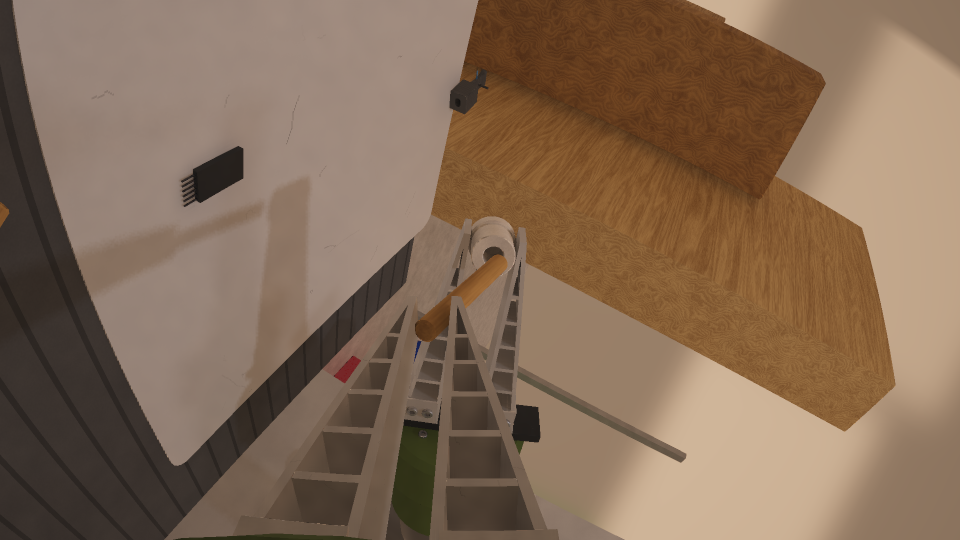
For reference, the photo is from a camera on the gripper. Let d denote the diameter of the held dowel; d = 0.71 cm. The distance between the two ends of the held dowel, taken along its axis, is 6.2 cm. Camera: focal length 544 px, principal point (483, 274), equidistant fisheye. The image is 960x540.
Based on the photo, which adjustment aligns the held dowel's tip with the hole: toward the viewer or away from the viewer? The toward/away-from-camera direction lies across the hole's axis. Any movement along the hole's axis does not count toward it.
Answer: Away
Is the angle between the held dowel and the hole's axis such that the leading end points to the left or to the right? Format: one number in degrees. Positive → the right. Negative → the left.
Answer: 22.9
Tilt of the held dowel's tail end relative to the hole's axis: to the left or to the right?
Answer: Left
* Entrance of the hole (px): (493, 256)
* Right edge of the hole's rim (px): (503, 255)
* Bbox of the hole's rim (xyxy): [482, 246, 503, 266]
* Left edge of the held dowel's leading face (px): (492, 262)
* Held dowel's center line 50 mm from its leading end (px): (442, 315)
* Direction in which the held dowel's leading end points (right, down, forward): [0.38, -0.34, 0.86]
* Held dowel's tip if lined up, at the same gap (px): (494, 265)
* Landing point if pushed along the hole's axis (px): (498, 254)
